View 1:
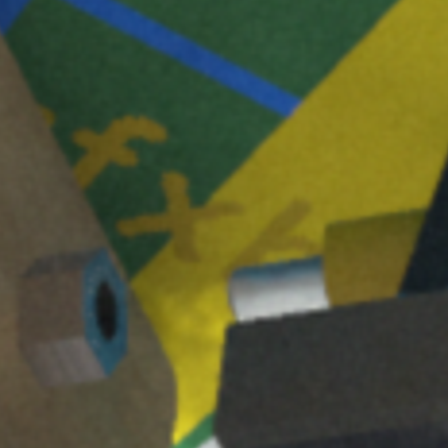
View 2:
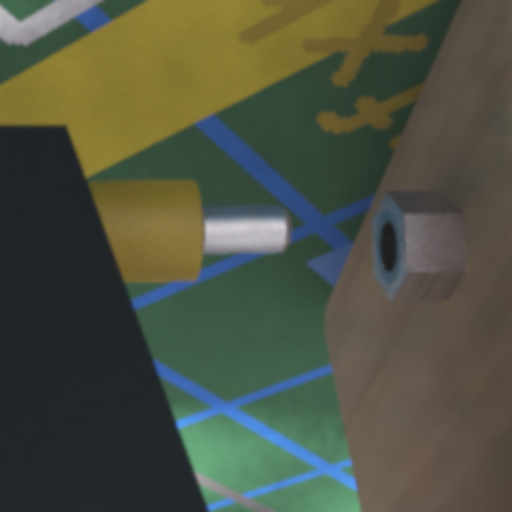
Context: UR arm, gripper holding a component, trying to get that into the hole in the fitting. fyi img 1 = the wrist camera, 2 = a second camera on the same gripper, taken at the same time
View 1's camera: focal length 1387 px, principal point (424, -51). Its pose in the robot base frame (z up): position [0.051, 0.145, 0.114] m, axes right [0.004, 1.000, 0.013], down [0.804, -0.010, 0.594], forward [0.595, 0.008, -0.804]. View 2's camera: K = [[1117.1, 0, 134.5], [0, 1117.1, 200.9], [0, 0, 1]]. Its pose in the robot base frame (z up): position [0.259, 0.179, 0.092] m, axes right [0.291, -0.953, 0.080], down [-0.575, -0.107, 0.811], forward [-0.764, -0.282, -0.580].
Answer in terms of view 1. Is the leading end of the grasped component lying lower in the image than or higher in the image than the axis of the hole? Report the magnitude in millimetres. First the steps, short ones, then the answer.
Tip at (232, 296), hole at (106, 311)
Gap along the axis ≈ 12.6 mm
Pushed straight in, it lands at (115, 314)
Its miss has a component of 4.7 px down in the image
Scale that way ≈ 10.02 px/mm
Offset = 4.7 / 10.02 = 0.5 mm
Answer: Lower, 0.5 mm
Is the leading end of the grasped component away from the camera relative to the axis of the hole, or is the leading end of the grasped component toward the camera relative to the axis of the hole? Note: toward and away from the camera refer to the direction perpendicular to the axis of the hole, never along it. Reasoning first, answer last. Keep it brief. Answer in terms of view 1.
View 1: tip at (232, 296), hole at (106, 311)
View 2: tip at (287, 228), hole at (388, 246)
Let g be the gap along the axis, d the offset away from view 1's camera, and s the offset downward in view 1
s ≈ 0.5 mm
In view 1 it looks 12.6 mm out along the axis: 0.93 g + 0.36 d = 12.6
In view 2 it looks -2.3 mm across the axis (down is positive): -0.96 d + 0.27 s = -2.3
Solving: g = 12.6 mm, d = 2.5 mm
Answer: Away
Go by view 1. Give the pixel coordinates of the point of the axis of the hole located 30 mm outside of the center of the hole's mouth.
(394, 266)
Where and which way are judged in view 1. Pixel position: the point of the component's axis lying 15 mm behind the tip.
(375, 274)
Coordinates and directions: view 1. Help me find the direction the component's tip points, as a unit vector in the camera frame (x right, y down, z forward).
[-0.98, 0.18, 0.11]
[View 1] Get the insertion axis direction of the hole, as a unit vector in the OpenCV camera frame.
[-0.98, 0.18, 0.11]
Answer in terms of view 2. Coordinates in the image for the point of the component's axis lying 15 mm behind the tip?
(159, 230)
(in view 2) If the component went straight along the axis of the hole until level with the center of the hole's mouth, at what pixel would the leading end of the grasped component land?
(391, 226)
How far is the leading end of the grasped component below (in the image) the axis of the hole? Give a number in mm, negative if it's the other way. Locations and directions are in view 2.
-2.3
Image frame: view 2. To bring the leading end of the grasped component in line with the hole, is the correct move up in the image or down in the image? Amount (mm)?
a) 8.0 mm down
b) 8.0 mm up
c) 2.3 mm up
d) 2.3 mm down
d
